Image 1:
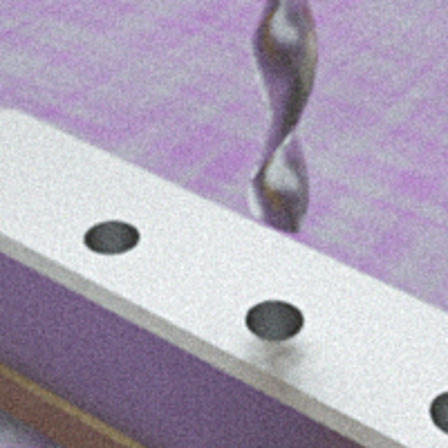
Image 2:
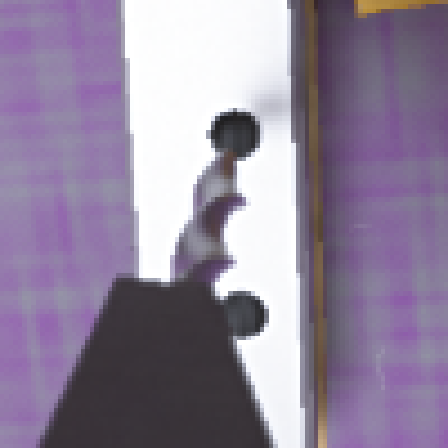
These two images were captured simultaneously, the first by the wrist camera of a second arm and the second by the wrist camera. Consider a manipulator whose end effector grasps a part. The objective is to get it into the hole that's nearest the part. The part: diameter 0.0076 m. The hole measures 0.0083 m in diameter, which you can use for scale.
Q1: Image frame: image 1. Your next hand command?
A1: It's lined up and straight, so guide it straight in.
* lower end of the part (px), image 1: (277, 219)
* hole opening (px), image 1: (274, 319)
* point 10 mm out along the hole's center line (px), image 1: (277, 264)
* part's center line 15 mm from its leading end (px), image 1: (281, 116)
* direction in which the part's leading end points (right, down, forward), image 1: [-0.10, 0.74, 0.67]
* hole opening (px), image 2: (234, 135)
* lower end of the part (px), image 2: (226, 174)
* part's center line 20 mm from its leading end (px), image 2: (211, 231)
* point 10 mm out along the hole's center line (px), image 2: (229, 156)
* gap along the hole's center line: 18 mm
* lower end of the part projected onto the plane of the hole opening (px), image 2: (236, 135)
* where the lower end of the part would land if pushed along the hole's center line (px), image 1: (273, 321)
